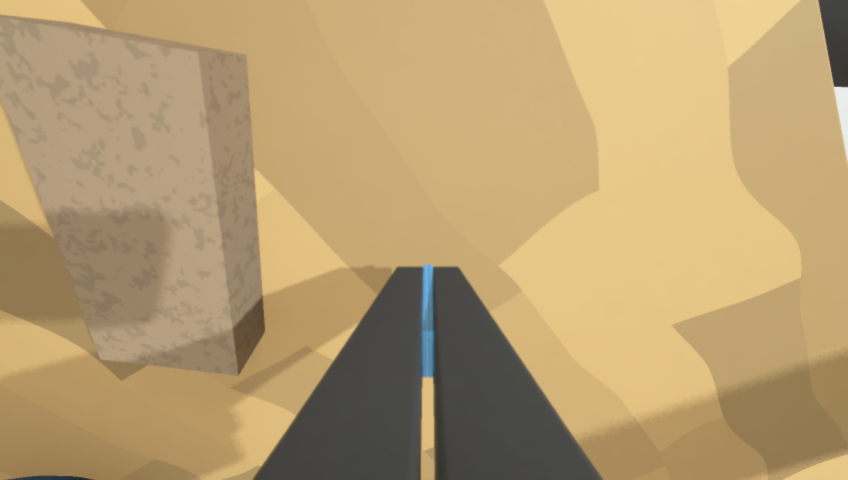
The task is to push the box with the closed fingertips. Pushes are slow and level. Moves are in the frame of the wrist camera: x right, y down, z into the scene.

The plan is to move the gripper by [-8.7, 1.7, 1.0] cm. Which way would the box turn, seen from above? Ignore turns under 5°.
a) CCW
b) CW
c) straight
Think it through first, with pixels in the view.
The push goes from [427, 284] to [169, 331].
In the view, it goes mostly left.
The center of mass is at [165, 224]. Projected to the push's height, it's at [150, 233].
The push's line passes below the center of mass.
Pushing left, below the center of mass, turns it clockwise.
Answer: b
